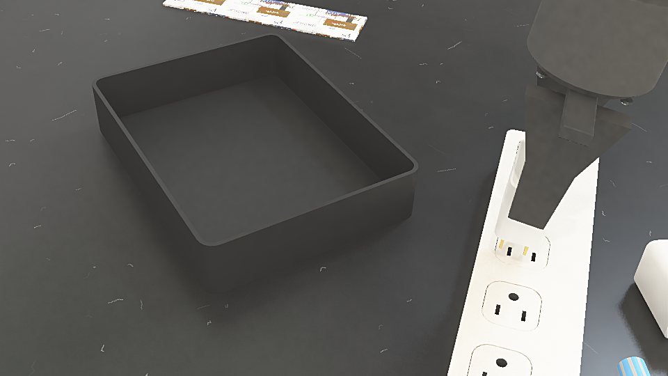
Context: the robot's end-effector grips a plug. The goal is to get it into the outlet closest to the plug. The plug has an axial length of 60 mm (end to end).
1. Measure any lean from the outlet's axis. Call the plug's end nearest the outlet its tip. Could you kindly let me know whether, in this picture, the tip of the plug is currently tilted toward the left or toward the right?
The tip is tilted toward the left.

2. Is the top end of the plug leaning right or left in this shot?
Right.

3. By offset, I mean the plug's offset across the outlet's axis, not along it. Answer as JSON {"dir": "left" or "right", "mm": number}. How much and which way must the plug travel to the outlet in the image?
{"dir": "right", "mm": 4.9}

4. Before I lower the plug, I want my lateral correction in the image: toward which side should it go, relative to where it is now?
The right.

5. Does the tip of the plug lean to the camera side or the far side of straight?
It leans to the far side, by 11°.
